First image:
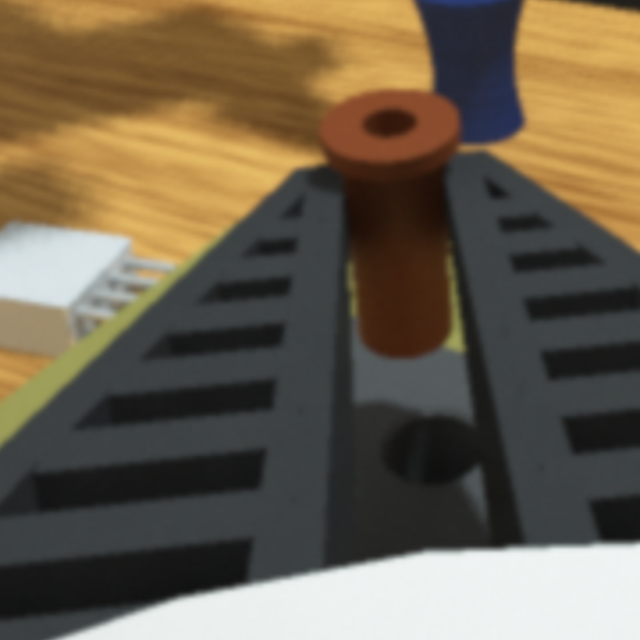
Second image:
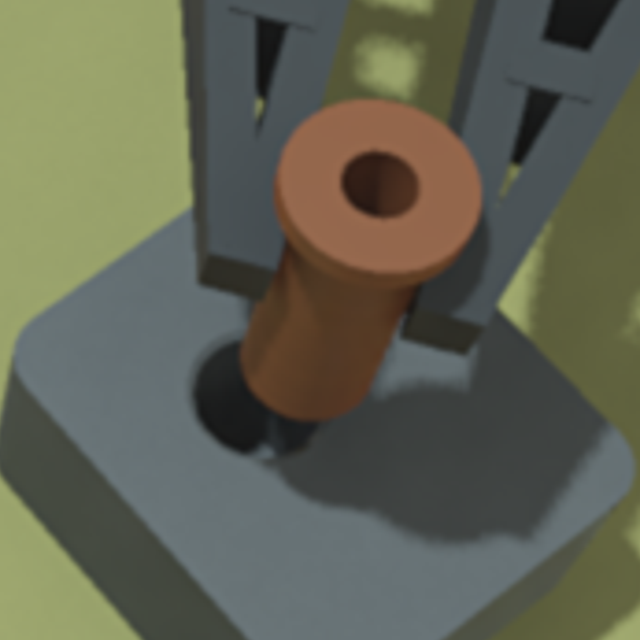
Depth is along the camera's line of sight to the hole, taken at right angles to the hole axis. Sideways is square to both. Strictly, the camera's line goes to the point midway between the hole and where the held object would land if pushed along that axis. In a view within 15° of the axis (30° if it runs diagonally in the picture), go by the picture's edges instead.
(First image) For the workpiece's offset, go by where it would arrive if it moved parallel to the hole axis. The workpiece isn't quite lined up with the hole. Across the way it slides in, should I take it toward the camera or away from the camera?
toward
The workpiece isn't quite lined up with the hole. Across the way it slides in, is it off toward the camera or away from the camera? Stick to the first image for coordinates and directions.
away
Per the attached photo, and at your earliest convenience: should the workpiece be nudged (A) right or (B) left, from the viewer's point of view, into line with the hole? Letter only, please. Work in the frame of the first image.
A
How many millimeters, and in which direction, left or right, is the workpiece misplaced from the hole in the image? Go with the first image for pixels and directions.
1.9 mm, left
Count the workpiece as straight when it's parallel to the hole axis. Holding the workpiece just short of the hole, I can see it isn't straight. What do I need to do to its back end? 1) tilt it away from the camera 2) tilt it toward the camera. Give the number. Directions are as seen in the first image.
1
